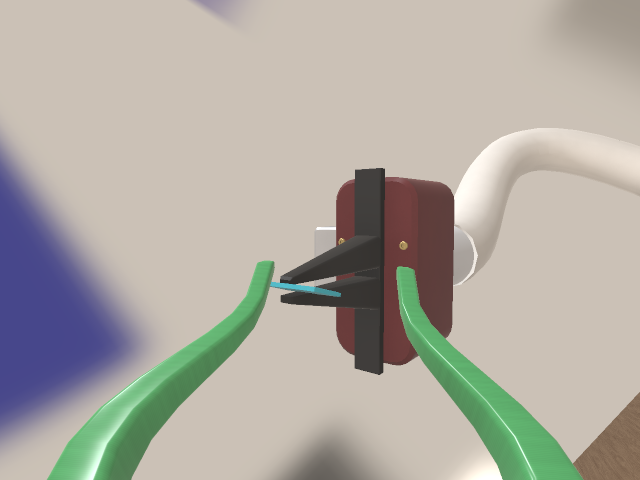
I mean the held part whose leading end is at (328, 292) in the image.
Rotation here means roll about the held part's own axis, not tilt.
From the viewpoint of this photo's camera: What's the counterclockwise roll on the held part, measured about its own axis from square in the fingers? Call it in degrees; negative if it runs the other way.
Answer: -16

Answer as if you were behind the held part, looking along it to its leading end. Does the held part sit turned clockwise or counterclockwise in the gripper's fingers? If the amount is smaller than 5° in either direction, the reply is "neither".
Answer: Counterclockwise
